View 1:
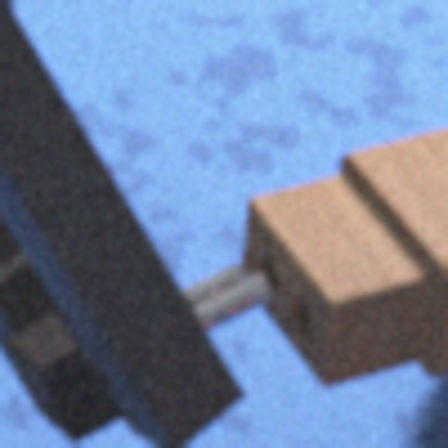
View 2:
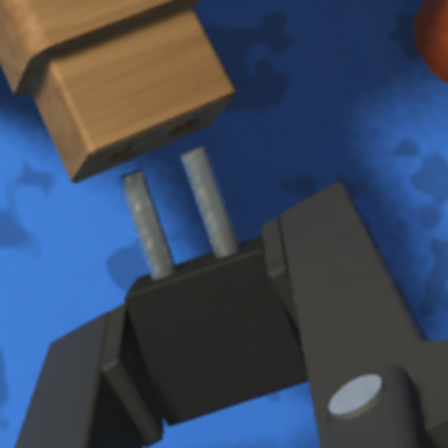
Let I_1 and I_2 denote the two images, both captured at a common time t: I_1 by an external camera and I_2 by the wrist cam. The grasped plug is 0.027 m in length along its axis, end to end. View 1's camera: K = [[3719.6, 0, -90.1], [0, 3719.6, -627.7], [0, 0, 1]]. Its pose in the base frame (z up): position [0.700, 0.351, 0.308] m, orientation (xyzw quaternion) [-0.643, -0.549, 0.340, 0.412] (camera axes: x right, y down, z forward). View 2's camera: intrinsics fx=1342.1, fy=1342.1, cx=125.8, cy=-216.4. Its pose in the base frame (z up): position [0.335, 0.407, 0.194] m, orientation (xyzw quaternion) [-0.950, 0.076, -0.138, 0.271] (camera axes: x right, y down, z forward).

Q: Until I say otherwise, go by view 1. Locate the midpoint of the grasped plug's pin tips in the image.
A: (254, 280)
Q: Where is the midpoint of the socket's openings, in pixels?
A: (284, 293)
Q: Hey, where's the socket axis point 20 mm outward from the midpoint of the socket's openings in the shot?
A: (121, 337)
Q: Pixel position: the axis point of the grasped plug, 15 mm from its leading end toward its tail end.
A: (135, 341)
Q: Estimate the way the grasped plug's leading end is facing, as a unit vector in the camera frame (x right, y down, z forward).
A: [0.89, -0.40, 0.21]
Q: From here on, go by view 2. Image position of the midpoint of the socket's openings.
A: (154, 139)
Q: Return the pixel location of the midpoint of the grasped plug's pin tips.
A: (161, 162)
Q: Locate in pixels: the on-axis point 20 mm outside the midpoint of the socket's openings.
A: (231, 298)
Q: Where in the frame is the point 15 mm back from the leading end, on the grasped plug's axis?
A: (205, 288)
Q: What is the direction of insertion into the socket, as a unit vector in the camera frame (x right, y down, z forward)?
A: [-0.43, -0.80, 0.41]
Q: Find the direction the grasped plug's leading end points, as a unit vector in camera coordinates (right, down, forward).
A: [-0.34, -0.93, 0.17]
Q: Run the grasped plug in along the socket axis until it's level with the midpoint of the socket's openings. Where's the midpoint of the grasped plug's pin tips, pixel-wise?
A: (149, 138)
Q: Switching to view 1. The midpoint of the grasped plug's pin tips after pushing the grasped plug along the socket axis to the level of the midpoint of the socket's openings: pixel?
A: (280, 273)
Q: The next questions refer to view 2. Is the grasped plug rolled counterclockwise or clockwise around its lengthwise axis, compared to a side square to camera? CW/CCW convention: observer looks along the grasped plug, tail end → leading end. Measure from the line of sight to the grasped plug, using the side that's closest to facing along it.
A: Counterclockwise
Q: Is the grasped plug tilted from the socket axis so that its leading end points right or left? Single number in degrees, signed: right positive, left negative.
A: 7
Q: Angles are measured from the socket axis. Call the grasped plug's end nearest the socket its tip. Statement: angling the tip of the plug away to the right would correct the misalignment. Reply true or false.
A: false
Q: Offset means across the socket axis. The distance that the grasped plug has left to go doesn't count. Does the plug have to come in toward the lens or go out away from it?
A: out
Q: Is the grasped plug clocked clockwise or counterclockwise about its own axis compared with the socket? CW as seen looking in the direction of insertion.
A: Counterclockwise
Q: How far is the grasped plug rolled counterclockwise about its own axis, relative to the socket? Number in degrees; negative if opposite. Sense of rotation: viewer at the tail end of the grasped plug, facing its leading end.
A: 30
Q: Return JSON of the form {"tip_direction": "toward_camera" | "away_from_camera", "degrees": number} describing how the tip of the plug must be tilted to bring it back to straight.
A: {"tip_direction": "away_from_camera", "degrees": 15}
